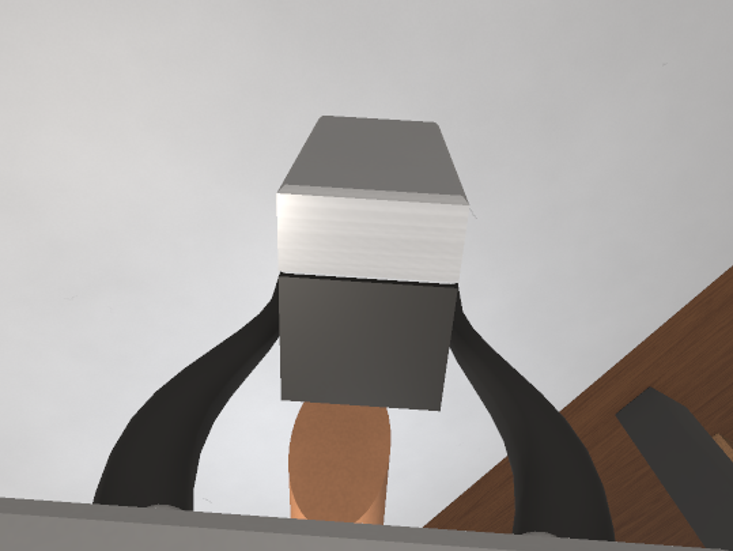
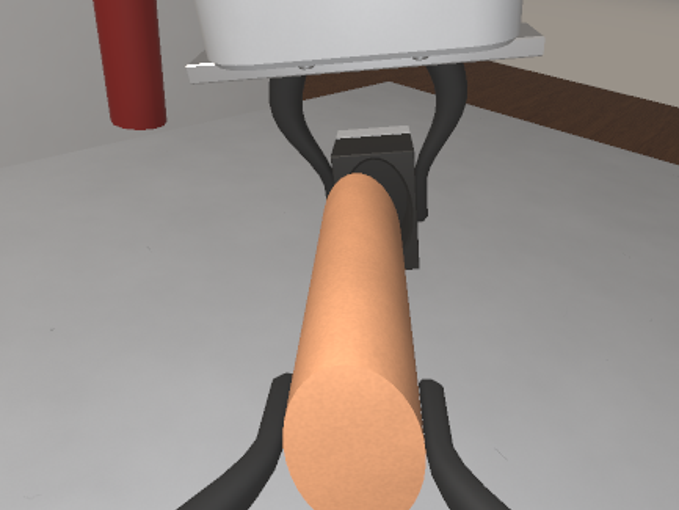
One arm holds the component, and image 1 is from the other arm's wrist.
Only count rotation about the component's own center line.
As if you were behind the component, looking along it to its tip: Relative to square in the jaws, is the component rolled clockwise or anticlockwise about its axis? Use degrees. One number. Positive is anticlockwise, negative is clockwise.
9
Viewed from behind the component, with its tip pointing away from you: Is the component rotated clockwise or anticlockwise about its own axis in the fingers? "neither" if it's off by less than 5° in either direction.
anticlockwise
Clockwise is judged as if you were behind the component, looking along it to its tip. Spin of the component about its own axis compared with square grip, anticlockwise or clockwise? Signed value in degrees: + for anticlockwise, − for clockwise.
9
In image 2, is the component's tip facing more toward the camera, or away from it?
away
